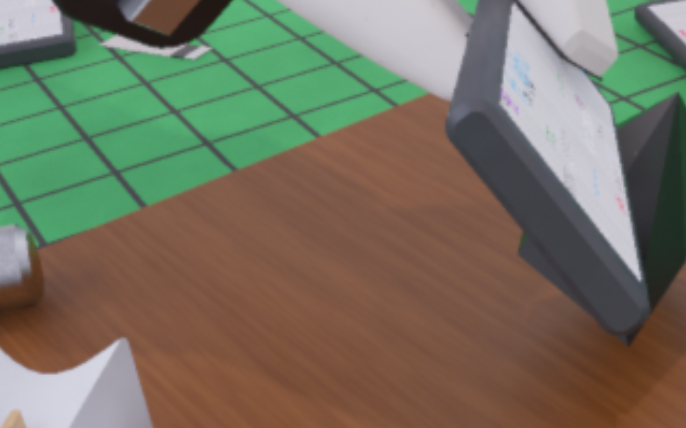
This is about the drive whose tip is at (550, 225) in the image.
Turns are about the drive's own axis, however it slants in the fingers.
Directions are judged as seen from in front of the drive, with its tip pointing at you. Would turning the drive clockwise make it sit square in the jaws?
No
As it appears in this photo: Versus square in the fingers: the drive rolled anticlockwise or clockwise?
Clockwise
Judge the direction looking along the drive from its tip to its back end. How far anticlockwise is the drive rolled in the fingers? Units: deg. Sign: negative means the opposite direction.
-9
